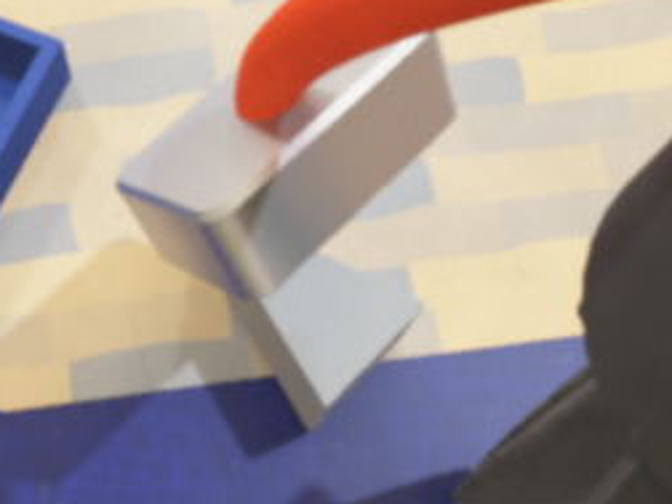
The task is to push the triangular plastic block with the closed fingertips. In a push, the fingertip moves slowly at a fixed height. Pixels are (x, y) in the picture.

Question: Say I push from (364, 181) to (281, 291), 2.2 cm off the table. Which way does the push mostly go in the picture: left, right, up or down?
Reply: down

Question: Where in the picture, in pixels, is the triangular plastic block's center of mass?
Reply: (306, 318)

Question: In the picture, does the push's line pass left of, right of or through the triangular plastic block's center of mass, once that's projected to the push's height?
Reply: Left of it

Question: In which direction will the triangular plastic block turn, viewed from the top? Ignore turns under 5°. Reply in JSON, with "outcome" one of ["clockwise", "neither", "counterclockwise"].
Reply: {"outcome": "counterclockwise"}
